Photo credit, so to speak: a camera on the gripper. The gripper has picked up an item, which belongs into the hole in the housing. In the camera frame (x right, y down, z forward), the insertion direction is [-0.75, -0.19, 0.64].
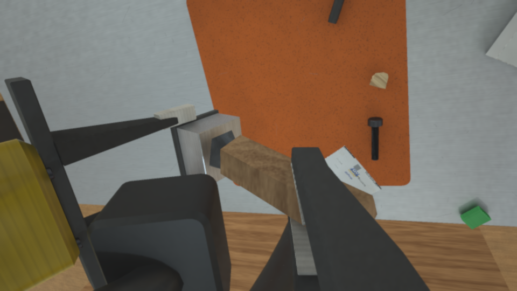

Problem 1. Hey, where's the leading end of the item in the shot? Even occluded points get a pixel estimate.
(233, 155)
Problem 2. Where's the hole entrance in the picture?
(224, 151)
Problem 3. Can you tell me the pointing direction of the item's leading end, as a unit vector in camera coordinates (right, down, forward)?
[-0.70, -0.33, 0.63]
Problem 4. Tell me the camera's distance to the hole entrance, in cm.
16.3 cm
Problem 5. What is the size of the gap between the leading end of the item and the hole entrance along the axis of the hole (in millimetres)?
10 mm
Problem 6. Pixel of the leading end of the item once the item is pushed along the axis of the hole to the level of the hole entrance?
(220, 151)
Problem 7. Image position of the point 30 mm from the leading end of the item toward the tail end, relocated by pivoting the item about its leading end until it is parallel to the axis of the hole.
(278, 169)
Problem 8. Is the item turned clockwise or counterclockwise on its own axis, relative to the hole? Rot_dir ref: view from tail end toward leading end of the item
counterclockwise
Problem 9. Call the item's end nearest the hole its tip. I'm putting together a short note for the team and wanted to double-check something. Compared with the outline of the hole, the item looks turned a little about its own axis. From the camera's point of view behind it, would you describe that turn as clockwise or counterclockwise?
Counterclockwise
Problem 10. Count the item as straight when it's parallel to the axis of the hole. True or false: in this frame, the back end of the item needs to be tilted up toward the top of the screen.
True
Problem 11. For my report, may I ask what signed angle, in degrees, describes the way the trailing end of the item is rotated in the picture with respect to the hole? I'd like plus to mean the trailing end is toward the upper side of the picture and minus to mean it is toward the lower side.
-8.5°
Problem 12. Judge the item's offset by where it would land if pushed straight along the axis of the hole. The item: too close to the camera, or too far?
Too close
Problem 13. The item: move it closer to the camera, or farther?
Farther
